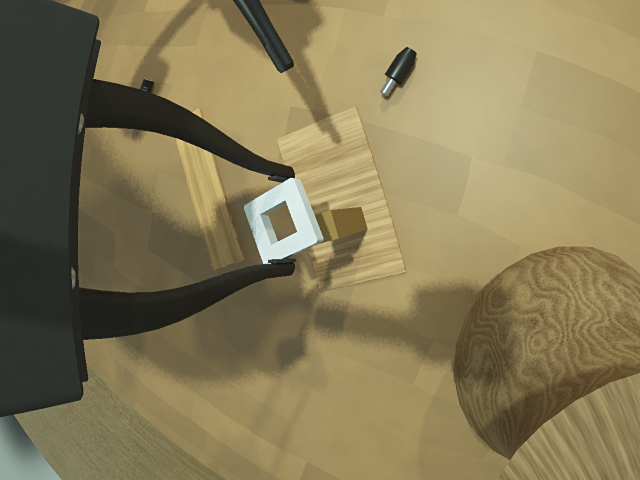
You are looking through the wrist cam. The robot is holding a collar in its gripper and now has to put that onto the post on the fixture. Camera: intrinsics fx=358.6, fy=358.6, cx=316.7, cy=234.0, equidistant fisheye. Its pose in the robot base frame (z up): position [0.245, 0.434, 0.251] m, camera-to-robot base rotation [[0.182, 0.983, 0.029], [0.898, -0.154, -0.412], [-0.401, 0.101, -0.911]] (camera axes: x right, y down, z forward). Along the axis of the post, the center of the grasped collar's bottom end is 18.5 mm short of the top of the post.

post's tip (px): (321, 228)
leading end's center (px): (285, 222)
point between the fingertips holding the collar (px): (292, 220)
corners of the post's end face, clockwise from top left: (305, 218), (330, 210), (338, 238), (313, 245)
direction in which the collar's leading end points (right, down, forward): [0.47, -0.05, 0.88]
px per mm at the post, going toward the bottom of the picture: 2.1
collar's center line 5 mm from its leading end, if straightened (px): (280, 223)
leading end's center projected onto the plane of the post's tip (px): (304, 219)
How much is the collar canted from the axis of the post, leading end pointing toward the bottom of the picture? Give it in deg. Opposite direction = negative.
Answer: 4
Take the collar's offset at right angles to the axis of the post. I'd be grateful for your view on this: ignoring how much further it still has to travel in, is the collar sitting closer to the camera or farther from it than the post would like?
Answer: farther
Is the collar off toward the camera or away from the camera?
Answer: away from the camera
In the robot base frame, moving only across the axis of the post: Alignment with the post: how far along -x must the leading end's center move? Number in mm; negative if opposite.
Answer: -5.4
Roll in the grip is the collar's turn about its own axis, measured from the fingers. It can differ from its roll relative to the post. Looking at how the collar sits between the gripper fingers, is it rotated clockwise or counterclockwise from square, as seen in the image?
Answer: Counterclockwise
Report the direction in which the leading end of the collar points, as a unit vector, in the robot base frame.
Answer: [0.06, 0.06, -1.00]
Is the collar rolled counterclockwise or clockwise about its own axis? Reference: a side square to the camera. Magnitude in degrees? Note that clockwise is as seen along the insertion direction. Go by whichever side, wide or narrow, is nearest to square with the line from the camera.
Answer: counterclockwise, 22 deg
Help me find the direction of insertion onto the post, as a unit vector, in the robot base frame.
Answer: [0.00, 0.00, -1.00]
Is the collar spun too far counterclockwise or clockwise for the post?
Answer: Counterclockwise
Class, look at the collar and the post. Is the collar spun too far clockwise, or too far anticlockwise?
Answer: anticlockwise
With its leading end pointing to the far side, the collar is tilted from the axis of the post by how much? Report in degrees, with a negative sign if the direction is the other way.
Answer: -4
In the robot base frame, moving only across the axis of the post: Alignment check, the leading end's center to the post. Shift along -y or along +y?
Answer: +y
